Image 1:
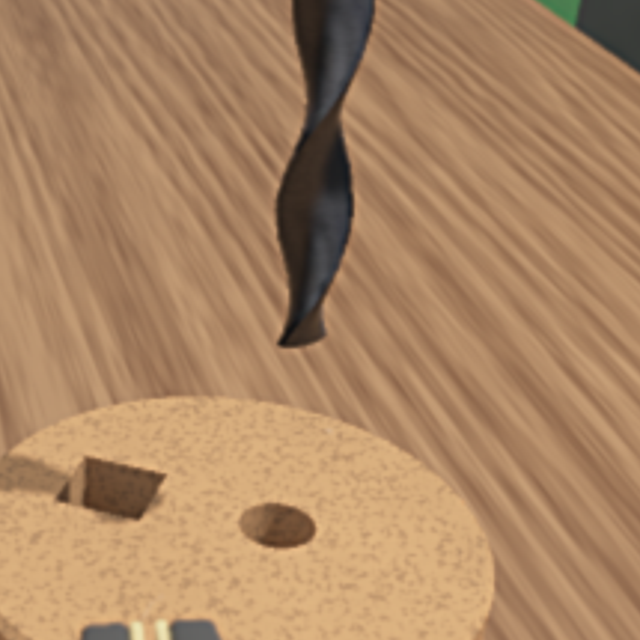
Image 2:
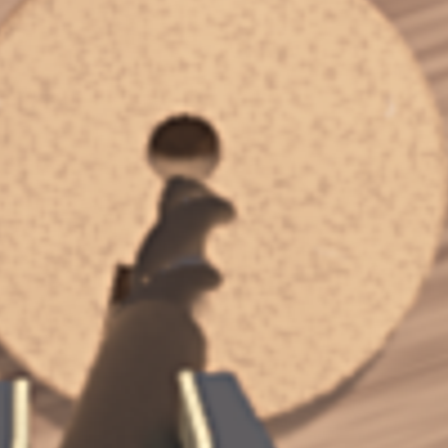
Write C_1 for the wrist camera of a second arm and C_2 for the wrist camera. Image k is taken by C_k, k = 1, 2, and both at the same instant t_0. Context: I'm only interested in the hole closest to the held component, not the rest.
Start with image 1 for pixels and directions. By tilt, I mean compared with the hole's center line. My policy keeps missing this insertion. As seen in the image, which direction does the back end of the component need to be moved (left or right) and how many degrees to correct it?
Right, 2 degrees
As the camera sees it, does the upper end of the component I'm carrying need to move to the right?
Yes
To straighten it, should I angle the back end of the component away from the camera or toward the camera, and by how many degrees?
Toward the camera, 9 degrees
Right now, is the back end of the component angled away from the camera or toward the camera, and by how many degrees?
Away from the camera, 9 degrees
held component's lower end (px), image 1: [302, 338]
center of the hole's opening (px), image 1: [277, 525]
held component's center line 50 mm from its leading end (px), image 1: [330, 33]
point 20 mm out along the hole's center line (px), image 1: [289, 434]
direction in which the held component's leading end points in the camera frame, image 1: [-0.06, 0.90, 0.43]
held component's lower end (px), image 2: [199, 200]
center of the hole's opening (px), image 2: [184, 150]
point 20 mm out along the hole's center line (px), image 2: [191, 174]
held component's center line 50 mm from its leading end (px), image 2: [168, 305]
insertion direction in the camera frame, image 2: [-0.04, -0.29, 0.96]
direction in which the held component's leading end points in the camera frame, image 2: [0.11, -0.32, 0.94]
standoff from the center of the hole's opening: 39 mm
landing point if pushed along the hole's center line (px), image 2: [184, 149]
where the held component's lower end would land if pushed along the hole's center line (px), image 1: [278, 525]
